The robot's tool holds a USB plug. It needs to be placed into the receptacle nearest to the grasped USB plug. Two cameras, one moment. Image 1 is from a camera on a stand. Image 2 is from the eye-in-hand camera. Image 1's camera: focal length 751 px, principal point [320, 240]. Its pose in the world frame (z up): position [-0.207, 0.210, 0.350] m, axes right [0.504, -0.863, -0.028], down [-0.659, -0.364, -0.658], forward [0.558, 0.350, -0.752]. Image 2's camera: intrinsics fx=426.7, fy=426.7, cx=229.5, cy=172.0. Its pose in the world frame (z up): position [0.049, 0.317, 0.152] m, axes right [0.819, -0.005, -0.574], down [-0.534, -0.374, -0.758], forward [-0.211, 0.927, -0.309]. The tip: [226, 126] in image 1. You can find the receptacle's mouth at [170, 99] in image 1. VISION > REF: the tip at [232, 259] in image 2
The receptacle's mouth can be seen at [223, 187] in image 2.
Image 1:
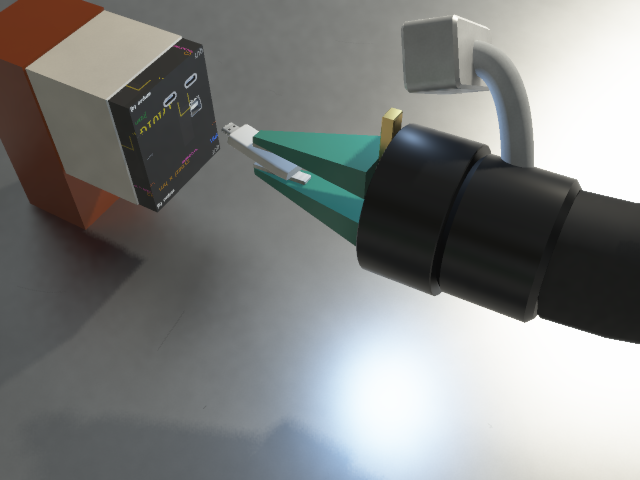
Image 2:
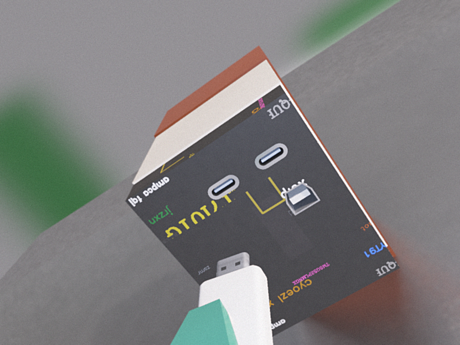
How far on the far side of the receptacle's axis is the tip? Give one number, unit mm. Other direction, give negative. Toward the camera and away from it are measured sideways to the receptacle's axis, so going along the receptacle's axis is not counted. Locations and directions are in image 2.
+3
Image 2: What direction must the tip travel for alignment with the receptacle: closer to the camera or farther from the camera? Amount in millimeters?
3 mm closer
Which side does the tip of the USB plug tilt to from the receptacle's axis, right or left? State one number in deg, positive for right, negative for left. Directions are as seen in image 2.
0
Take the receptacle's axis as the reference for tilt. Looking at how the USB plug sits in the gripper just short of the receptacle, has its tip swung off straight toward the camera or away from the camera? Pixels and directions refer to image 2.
Its tip has swung 11° toward the camera.
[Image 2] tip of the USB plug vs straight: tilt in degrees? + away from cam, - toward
-11°
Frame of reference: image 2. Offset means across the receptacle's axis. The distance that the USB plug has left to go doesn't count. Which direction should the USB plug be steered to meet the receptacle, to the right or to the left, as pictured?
It should be steered to the left.
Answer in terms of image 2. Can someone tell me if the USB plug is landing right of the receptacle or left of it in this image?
It's landing right of it.
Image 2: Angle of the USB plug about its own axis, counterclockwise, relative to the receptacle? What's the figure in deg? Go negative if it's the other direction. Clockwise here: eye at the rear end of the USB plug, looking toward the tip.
-9
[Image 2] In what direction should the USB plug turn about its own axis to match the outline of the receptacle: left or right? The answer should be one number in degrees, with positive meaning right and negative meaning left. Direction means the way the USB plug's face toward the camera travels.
-9
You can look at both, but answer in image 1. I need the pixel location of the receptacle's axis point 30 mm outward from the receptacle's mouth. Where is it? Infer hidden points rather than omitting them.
[217, 117]
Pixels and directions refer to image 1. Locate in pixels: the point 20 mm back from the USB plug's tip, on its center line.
[257, 146]
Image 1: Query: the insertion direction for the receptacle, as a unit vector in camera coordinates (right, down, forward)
[-0.86, -0.36, 0.35]
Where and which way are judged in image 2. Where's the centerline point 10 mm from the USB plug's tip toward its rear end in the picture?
[233, 291]
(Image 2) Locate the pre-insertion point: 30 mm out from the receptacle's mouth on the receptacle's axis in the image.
[222, 236]
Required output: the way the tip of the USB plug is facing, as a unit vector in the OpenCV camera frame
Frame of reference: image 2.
[0.00, -0.55, 0.84]
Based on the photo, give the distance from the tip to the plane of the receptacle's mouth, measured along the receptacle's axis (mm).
35
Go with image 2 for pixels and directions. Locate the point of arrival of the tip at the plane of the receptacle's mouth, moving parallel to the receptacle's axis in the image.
[231, 197]
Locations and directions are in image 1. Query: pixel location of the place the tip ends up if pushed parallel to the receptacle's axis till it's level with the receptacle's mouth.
[171, 105]
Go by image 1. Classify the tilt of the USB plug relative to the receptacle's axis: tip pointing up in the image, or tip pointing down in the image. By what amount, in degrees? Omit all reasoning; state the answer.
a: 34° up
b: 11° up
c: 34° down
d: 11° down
b
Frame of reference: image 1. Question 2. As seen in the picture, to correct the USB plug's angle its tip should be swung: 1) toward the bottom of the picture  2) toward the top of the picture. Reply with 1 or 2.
1
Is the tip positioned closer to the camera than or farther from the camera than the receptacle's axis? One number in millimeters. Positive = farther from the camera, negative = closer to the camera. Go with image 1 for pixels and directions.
+3
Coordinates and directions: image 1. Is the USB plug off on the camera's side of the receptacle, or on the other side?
the other side
